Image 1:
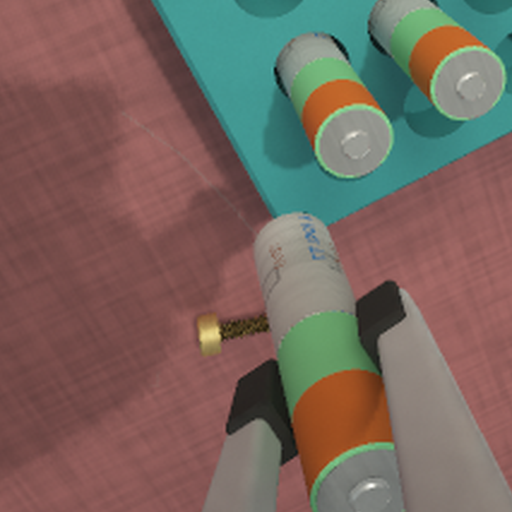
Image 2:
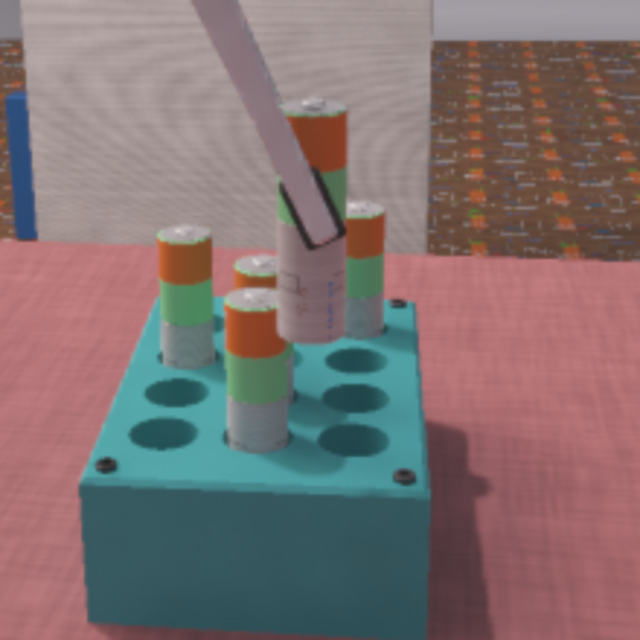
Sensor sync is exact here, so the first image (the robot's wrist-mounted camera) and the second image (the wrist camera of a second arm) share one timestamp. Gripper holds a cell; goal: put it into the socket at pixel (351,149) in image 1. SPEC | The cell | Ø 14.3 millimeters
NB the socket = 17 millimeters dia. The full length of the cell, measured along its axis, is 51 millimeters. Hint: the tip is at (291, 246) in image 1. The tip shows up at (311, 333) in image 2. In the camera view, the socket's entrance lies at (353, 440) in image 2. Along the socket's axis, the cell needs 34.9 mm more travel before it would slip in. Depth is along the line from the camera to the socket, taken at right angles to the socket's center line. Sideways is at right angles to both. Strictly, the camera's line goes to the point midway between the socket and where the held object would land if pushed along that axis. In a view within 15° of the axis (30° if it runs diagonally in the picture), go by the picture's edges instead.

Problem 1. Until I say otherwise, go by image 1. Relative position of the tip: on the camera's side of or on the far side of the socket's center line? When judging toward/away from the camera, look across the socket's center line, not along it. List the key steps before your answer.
Image 1: tip at (291, 246), socket at (351, 149)
Image 2: tip at (311, 333), socket at (353, 440)
Let g be the gap along the axis, d the offset away from image 1's camera, and s the offset to the right in image 1
s ≈ -18.9 mm
In image 1 it looks 9.9 mm out along the axis: 0.52 g + 0.85 d + 0.09 s = 9.9
In image 2 it looks 22.5 mm out along the axis: 0.89 g - 0.03 d + 0.46 s = 22.5
Solving: g = 34.8 mm, d = -7.6 mm
=> camera's side
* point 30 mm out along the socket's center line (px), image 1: (391, 221)
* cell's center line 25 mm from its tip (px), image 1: (322, 343)
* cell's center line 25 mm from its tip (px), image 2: (312, 223)
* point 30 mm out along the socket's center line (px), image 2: (354, 322)
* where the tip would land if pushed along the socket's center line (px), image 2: (311, 477)
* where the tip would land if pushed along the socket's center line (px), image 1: (263, 155)
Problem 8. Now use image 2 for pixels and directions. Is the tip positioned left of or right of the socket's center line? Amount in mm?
9.6 mm left
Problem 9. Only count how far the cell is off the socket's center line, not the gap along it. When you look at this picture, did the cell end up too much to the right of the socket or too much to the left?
left
